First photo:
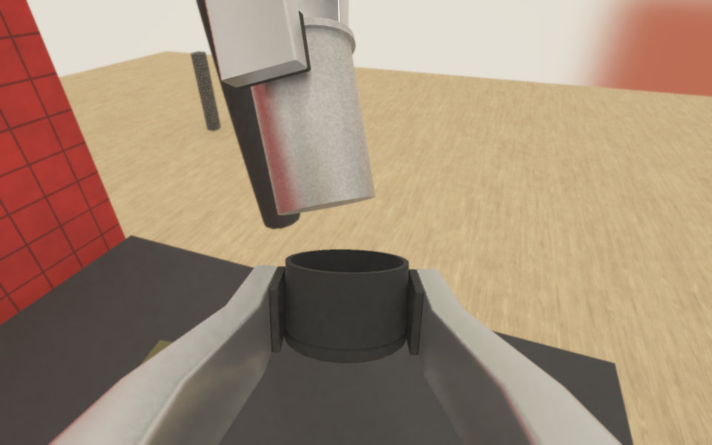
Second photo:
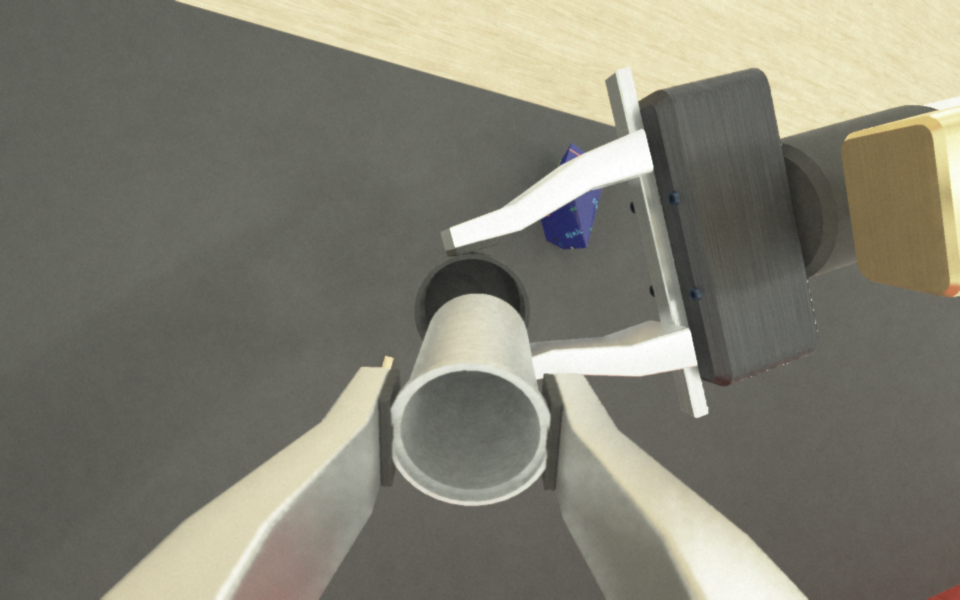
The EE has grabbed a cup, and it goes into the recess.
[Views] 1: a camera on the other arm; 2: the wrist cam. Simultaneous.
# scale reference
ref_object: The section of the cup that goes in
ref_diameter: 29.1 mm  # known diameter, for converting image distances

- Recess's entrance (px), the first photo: (347, 259)
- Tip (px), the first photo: (327, 206)
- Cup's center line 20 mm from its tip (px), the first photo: (314, 139)
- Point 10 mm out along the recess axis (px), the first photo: (348, 226)
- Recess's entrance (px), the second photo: (472, 312)
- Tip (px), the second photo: (477, 341)
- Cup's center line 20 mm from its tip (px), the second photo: (474, 374)
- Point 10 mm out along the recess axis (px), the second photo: (471, 317)
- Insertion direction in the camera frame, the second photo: [-0.01, -0.13, 0.99]
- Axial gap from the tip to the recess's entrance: 15.9 mm
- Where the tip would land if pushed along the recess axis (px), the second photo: (476, 331)
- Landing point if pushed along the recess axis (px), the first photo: (326, 258)
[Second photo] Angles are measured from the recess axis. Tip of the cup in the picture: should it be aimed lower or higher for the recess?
lower
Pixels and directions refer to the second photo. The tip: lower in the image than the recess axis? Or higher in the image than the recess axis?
Lower
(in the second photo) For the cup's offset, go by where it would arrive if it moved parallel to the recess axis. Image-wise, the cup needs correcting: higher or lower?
Higher
